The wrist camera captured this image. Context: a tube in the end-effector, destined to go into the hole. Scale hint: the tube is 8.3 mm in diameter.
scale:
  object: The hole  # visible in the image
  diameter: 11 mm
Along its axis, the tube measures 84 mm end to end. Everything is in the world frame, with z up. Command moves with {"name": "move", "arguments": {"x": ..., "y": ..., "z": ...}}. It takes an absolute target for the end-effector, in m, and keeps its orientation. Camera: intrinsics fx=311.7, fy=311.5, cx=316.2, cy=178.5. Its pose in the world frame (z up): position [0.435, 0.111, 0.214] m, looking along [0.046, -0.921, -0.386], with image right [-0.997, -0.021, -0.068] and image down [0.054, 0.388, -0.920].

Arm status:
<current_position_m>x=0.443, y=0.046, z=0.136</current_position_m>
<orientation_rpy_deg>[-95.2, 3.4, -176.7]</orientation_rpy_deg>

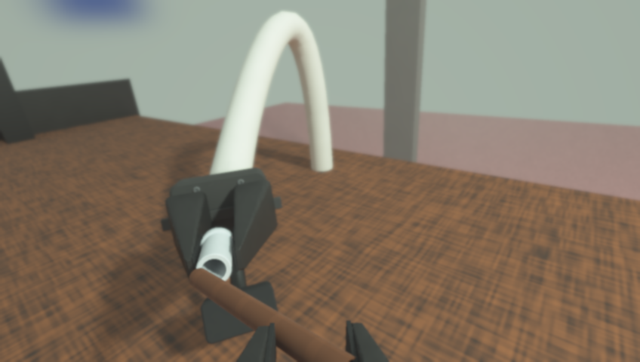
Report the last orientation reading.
[-95.2, 3.4, -176.7]

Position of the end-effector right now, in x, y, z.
x=0.443, y=0.046, z=0.136

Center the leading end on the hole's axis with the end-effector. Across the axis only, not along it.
{"name": "move", "arguments": {"x": 0.437, "y": 0.044, "z": 0.135}}
